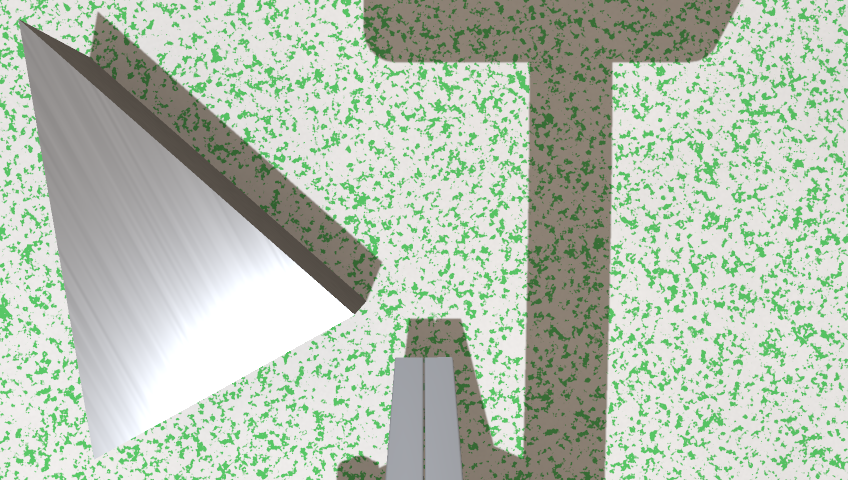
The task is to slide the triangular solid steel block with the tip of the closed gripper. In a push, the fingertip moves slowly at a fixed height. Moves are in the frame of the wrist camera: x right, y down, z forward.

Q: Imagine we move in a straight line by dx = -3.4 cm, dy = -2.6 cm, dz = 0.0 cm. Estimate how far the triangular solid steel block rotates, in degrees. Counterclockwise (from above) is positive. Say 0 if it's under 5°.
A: 29

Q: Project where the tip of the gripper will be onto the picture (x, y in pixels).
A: (244, 237)

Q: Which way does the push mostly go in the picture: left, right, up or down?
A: left
